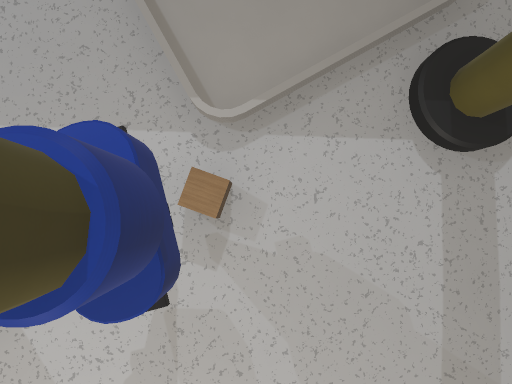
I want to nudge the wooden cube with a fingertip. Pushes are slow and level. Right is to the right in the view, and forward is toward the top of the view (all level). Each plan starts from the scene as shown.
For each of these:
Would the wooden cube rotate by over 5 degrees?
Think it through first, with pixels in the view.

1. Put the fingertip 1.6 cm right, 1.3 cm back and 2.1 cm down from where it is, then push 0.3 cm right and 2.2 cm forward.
Center of mass: (206, 193)
Path: (190, 233) to (195, 204)
Looking along the push, its line passes 0.7 cm left of the center of mass.
Pushing on the left turns it clockwise.
Answer: Yes.

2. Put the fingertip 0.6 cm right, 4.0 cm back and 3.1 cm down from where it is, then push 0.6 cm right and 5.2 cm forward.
Center of mass: (206, 193)
Path: (180, 267) to (187, 201)
Looking along the push, its line passes 1.5 cm left of the center of mass.
Pushing on the left turns it clockwise.
Answer: Yes.

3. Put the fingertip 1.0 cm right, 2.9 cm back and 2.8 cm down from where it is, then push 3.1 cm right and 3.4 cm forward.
Center of mass: (206, 193)
Path: (184, 252) to (224, 209)
Looking along the push, its line passes 1.8 cm right of the center of mass.
Pushing on the right turns it counterclockwise.
Answer: Yes.

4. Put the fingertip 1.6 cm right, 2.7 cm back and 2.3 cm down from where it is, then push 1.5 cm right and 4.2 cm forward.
Center of mass: (206, 193)
Path: (191, 251) to (211, 197)
Looking along the push, its line passes 0.5 cm right of the center of mass.
Pushing on the right turns it counterclockwise.
Answer: Yes.

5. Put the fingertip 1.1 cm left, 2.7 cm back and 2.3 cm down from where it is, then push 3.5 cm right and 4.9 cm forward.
Center of mass: (206, 193)
Path: (157, 250) to (202, 188)
Looking along the push, its line passes 0.5 cm left of the center of mass.
Pushing on the left turns it clockwise.
Answer: Yes.
